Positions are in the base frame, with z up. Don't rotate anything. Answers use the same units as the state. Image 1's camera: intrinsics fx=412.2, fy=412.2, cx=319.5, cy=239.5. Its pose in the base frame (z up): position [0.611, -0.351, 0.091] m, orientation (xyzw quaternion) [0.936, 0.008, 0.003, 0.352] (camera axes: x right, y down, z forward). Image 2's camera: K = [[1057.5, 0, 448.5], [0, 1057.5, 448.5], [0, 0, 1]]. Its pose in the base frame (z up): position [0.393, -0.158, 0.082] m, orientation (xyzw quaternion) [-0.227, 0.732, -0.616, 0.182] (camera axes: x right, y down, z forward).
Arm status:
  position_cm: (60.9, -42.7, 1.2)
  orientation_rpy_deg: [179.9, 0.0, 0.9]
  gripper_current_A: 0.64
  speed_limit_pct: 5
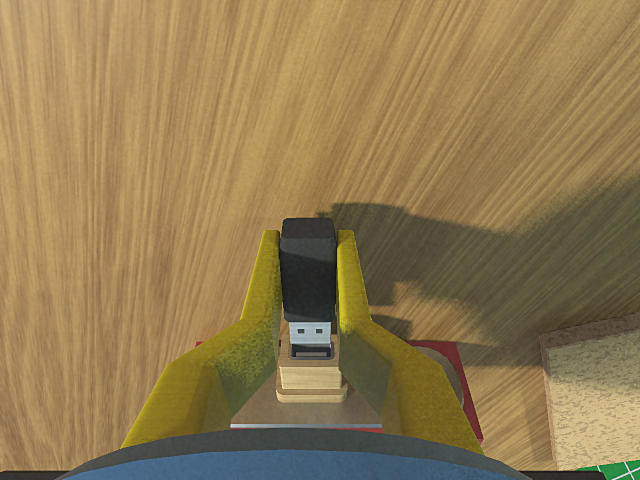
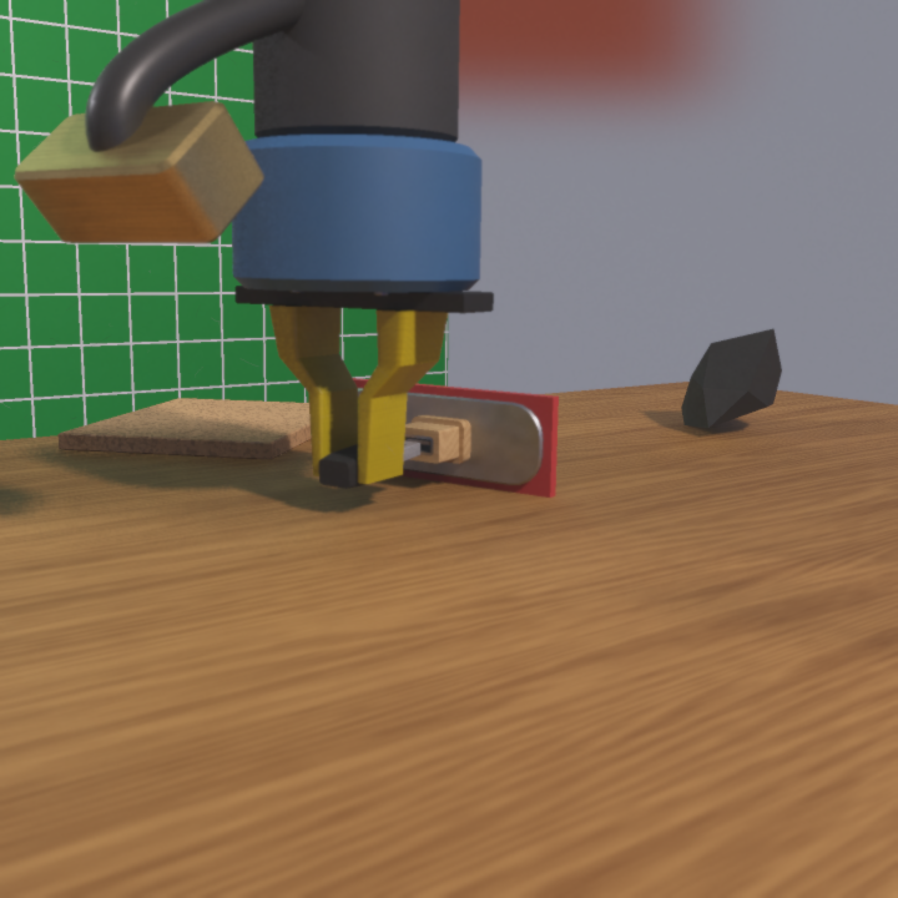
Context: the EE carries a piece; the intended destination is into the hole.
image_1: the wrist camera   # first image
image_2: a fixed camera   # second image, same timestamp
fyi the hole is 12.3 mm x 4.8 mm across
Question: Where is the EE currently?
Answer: (60.9, -42.7, 1.2)

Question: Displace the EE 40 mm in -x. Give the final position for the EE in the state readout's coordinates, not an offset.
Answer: (56.9, -42.7, 1.2)
